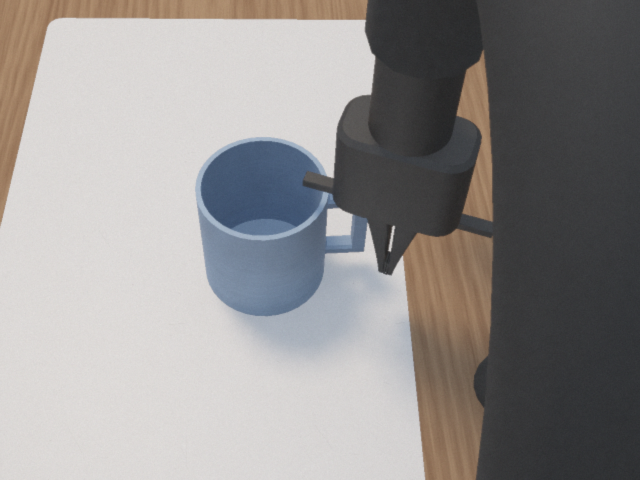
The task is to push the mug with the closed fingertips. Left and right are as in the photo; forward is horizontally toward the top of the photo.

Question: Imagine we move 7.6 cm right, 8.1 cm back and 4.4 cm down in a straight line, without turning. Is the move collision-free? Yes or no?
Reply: No
